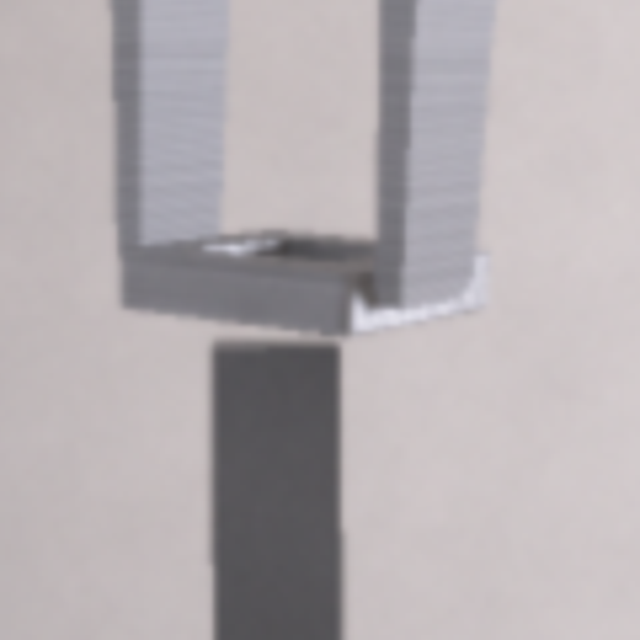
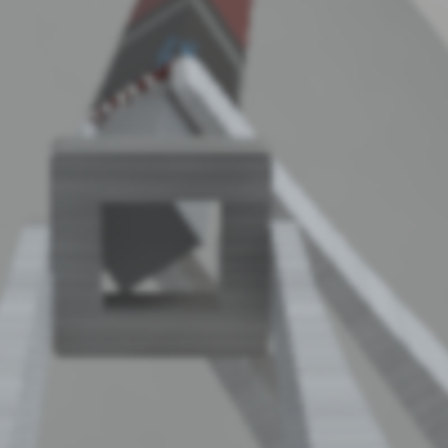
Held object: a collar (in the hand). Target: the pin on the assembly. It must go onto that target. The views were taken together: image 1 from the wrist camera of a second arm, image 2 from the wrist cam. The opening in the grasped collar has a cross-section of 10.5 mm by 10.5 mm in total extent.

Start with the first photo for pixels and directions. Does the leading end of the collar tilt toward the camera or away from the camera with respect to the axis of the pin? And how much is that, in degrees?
away, 5 deg
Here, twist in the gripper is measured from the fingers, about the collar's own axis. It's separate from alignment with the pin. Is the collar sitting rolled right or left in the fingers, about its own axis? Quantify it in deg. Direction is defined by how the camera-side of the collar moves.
0 deg
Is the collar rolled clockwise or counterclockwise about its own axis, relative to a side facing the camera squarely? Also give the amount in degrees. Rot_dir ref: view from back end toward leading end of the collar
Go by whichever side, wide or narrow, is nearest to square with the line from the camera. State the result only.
clockwise, 34 deg
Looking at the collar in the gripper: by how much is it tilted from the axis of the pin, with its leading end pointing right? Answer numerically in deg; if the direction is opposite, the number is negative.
-2
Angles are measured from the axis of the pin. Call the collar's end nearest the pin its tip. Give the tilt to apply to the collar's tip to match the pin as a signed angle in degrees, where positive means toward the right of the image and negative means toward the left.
+2°
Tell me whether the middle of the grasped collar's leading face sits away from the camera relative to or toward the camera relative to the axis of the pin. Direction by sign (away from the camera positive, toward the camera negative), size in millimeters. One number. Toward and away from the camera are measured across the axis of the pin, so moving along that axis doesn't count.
-1.3
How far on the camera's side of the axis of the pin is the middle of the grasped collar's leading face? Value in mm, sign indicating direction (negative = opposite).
1.3
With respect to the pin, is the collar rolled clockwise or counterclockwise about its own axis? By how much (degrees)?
clockwise, 35 deg
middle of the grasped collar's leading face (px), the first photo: (306, 308)
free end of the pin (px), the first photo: (275, 342)
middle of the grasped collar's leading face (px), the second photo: (160, 238)
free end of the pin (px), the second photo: (135, 230)
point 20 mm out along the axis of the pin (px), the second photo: (113, 311)
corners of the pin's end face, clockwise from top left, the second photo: (65, 216), (147, 163), (204, 244), (122, 295)
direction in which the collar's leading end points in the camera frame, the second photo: [-0.01, -0.22, 0.97]
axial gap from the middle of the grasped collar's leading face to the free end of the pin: 2.5 mm
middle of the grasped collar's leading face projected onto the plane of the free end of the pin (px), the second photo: (162, 228)
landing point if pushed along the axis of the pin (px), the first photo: (306, 344)
